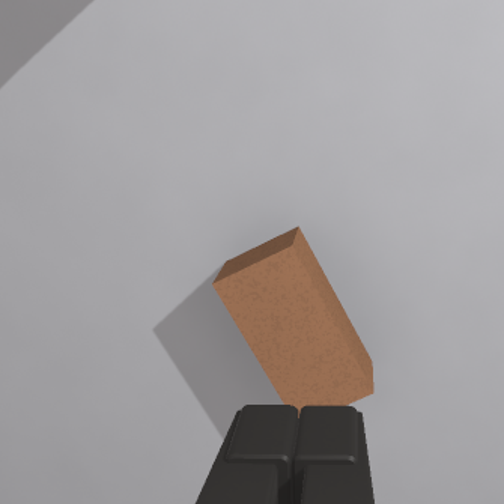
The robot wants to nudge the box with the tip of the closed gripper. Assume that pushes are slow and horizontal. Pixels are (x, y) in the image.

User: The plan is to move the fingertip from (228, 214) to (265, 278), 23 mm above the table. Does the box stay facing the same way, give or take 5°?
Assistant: Yes.
